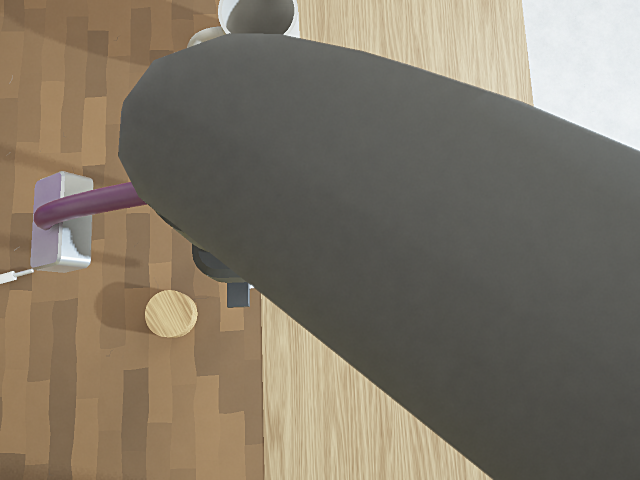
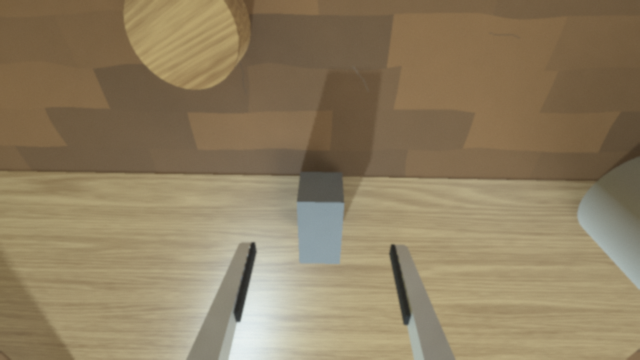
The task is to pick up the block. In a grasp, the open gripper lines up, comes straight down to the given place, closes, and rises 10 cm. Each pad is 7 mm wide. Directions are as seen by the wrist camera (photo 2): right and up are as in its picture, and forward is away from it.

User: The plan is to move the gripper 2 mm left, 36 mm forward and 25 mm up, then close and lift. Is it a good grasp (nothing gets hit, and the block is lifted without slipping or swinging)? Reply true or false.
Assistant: true
